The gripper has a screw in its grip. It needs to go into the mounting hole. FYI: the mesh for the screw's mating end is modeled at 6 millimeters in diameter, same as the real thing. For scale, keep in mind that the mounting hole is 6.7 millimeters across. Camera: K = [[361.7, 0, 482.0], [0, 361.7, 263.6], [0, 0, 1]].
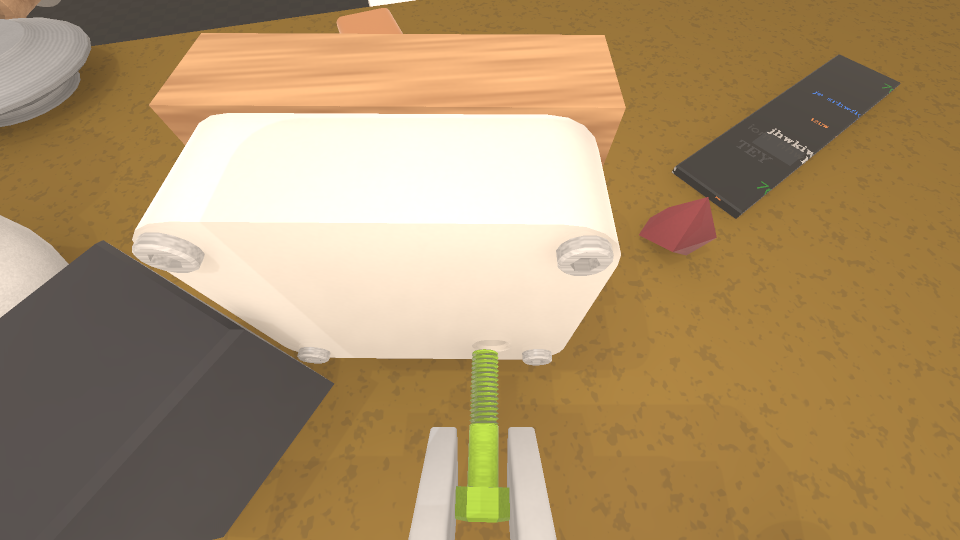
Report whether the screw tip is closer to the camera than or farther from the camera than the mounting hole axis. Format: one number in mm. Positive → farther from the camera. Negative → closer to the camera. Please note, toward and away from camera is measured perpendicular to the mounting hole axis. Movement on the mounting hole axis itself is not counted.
0.9

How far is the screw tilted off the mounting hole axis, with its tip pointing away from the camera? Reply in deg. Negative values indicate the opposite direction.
1

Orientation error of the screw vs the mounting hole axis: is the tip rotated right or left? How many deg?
1° right

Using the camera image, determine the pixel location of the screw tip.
[485, 353]

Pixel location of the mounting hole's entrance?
[491, 346]

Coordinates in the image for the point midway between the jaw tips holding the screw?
[482, 460]

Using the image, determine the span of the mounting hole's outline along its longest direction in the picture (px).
30

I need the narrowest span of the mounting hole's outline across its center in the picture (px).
9

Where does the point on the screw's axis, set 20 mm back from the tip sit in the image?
[483, 454]

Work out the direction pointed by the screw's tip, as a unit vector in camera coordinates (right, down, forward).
[0.02, -0.86, 0.52]

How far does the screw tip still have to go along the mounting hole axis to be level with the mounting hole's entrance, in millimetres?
1.3 mm

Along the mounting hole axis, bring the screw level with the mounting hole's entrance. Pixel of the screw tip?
[485, 347]
